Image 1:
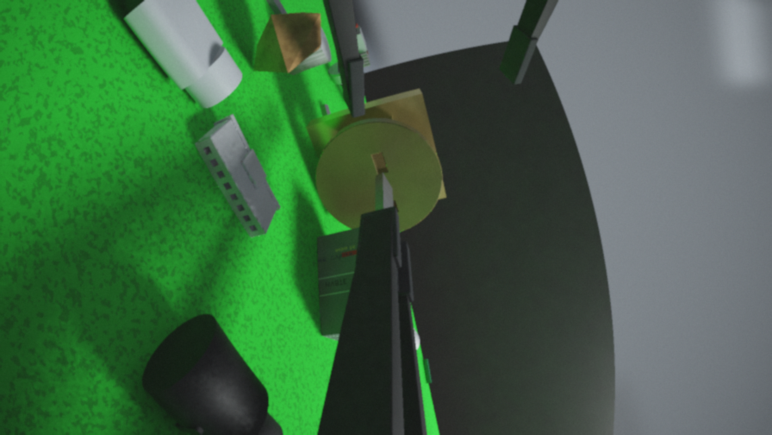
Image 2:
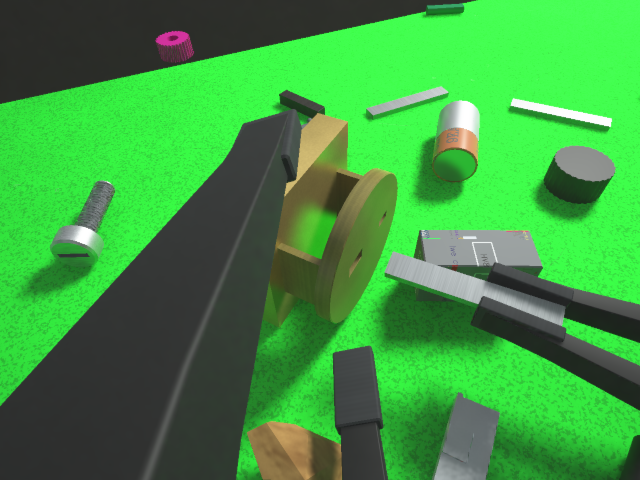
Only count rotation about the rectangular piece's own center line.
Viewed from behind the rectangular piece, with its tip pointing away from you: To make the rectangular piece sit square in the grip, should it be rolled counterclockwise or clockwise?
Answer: Clockwise
